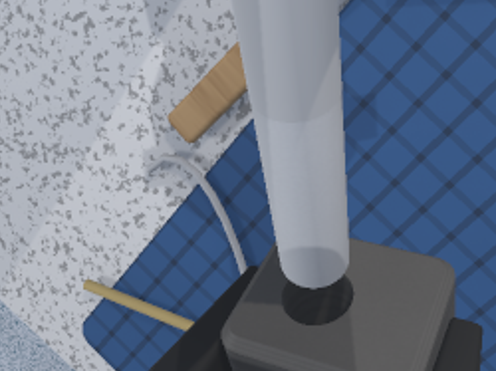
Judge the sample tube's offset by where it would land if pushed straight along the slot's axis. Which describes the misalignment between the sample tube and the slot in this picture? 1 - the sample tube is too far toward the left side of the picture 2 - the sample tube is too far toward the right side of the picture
2

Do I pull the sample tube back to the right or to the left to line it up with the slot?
left

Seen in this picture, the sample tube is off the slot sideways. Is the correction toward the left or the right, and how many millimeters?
Toward the left, 0.9 mm

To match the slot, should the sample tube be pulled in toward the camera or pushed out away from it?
Pulled in

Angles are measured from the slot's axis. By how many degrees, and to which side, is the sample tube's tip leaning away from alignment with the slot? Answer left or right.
2 degrees, left

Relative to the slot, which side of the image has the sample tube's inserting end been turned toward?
Left

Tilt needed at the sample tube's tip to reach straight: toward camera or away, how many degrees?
Toward, 9°
